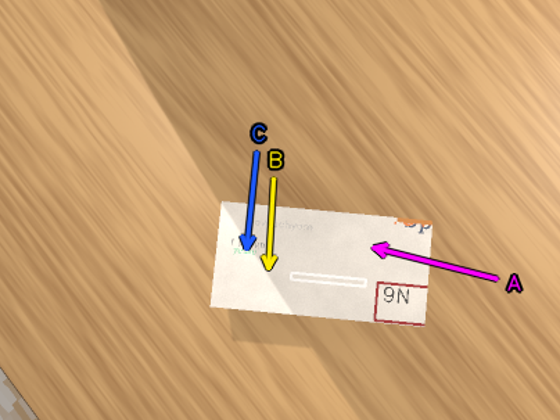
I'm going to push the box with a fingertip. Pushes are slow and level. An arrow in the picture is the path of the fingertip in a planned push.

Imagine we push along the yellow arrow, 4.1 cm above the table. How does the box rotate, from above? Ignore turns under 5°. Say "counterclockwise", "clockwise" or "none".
counterclockwise
